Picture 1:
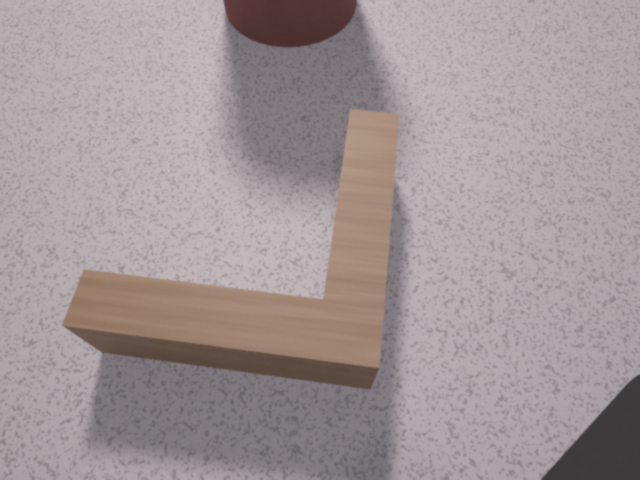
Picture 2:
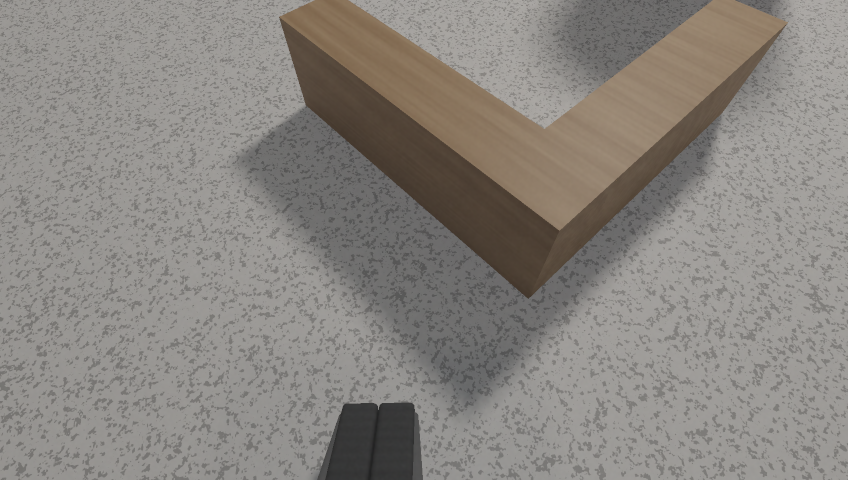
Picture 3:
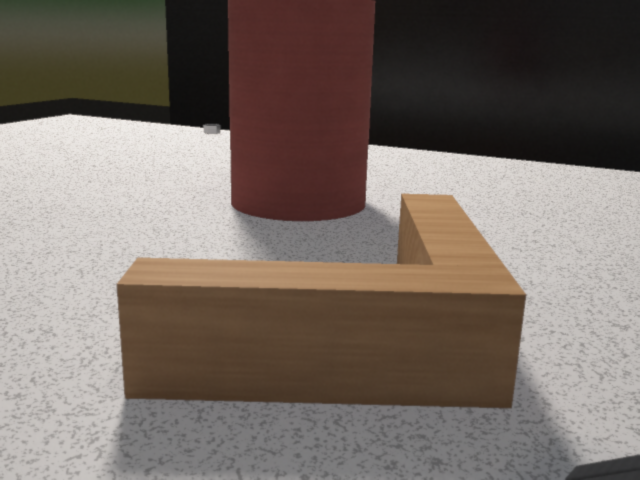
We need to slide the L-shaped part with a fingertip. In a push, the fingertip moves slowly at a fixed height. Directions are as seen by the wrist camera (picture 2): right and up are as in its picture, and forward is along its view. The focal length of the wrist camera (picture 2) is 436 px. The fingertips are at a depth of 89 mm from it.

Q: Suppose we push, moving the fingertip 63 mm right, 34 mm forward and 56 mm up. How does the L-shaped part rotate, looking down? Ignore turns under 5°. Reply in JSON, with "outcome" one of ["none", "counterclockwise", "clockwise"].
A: {"outcome": "counterclockwise"}

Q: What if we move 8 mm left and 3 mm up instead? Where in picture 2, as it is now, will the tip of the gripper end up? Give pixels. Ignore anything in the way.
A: (337, 403)

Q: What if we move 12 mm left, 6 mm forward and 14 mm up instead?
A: (326, 337)
